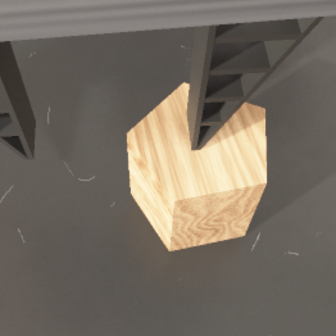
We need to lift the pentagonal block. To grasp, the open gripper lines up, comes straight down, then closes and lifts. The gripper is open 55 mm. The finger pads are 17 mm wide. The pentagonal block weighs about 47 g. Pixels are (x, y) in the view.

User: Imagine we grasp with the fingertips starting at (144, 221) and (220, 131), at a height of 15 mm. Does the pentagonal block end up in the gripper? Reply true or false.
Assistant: true
